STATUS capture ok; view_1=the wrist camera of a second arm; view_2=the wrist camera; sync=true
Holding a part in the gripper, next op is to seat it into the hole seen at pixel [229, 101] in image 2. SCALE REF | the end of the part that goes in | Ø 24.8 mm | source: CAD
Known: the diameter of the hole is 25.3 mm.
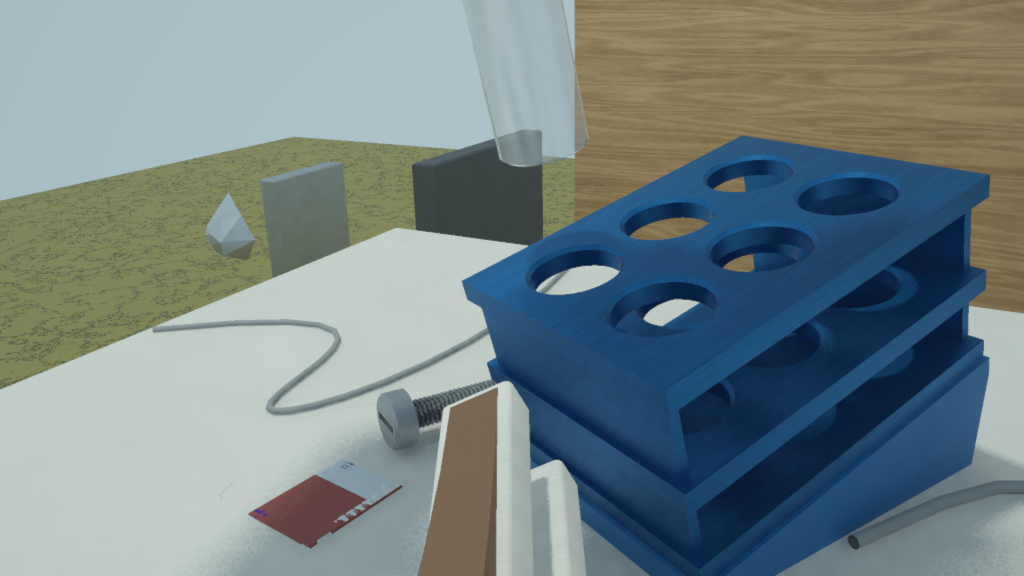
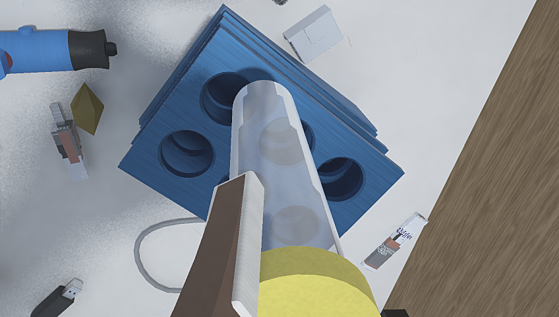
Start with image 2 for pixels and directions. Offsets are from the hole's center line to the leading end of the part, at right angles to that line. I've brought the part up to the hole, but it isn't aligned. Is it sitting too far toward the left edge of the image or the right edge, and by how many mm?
The right edge, 14 mm
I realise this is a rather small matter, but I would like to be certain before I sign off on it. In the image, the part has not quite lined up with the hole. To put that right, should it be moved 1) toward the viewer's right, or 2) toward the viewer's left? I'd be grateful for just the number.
2
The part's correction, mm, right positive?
-14 mm
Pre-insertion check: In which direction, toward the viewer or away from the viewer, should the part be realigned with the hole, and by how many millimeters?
Away from the viewer, 6 mm
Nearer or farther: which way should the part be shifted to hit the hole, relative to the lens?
Farther
